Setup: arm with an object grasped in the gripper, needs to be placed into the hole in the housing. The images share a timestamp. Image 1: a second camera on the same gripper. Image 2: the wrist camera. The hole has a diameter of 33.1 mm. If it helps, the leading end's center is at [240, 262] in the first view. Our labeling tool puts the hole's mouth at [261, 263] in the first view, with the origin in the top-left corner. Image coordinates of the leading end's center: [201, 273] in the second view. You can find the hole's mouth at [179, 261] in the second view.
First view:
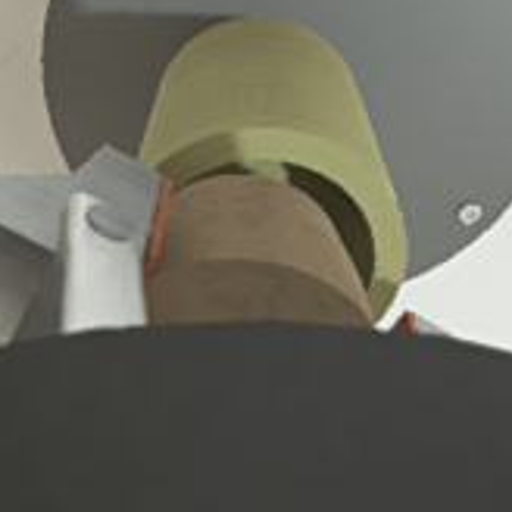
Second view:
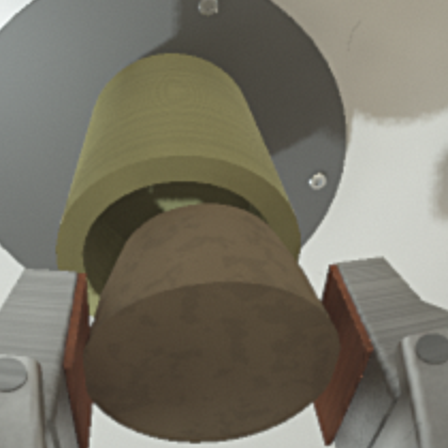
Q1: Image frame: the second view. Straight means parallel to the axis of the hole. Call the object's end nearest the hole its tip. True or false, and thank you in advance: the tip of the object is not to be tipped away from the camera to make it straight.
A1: True

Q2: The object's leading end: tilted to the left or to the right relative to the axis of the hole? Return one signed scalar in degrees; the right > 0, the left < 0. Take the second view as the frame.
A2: +0.5

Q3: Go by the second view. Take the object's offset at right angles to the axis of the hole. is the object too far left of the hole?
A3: no

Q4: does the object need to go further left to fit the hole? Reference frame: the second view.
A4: yes
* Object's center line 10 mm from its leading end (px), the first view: [238, 307]
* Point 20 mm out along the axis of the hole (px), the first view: [263, 352]
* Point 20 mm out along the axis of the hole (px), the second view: [184, 346]
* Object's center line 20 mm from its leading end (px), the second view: [210, 358]
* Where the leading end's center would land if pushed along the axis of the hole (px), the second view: [200, 262]
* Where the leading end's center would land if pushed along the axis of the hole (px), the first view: [240, 251]
